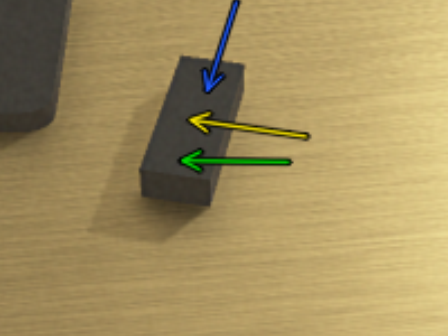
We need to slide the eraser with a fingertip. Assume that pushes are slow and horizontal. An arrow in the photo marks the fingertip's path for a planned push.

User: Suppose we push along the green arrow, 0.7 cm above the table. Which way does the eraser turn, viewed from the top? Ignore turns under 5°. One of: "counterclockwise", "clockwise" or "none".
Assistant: clockwise
